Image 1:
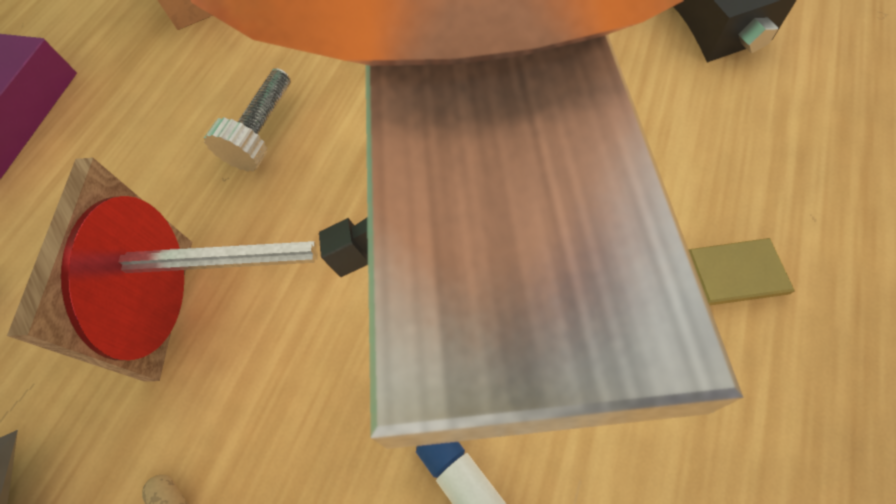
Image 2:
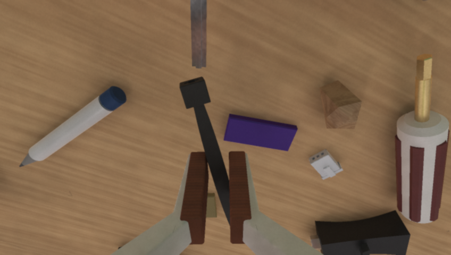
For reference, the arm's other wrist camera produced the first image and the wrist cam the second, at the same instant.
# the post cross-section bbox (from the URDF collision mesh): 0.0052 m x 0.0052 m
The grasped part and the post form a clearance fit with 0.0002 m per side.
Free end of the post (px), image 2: [199, 65]
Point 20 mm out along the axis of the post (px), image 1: [390, 247]
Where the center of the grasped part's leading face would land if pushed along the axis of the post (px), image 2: [191, 68]
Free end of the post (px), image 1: [314, 252]
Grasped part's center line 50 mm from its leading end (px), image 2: [223, 189]
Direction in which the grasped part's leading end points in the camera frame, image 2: [-0.24, -0.90, -0.37]
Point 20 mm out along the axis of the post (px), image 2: [199, 111]
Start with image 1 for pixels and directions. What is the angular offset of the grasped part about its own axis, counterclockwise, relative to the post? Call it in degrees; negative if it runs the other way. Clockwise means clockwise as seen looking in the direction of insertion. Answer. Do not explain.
-13.5
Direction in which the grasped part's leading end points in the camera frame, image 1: [-0.90, 0.41, 0.12]
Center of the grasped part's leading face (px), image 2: [191, 81]
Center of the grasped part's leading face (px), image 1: [329, 255]
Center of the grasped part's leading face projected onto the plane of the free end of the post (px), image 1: [309, 256]
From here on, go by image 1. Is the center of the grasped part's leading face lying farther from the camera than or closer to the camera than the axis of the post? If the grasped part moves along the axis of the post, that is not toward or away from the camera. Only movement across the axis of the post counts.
Closer
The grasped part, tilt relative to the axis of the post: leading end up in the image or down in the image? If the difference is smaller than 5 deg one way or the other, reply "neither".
Down
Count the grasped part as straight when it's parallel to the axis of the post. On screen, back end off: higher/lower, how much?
Higher, 21.4°
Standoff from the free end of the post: 5.1 mm
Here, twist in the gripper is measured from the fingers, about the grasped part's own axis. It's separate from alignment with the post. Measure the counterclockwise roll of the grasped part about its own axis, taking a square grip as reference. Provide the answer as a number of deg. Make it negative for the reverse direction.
-10.4
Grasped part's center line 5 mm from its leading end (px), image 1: [346, 246]
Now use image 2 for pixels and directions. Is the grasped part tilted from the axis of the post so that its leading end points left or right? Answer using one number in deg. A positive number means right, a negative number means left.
-15.3
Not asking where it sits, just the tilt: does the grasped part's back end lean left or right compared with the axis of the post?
Right
